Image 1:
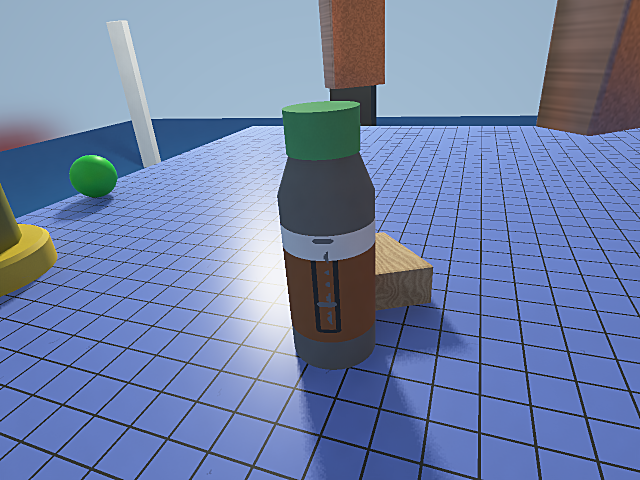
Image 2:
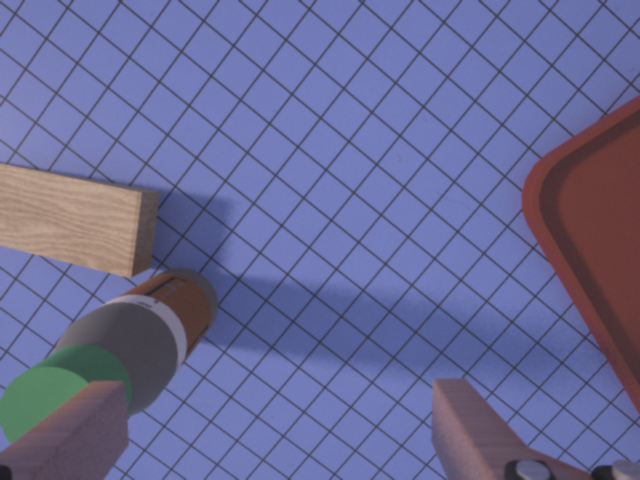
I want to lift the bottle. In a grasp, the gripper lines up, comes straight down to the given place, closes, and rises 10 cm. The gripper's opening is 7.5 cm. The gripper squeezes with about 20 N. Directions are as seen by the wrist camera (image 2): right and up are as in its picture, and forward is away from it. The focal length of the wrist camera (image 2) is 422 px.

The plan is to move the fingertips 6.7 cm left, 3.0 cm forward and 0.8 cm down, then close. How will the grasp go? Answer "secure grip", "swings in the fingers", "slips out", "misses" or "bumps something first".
secure grip

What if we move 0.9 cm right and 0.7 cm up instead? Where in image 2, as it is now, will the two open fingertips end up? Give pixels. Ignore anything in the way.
(164, 384) and (469, 381)

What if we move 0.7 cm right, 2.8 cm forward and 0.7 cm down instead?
(191, 399) and (430, 397)
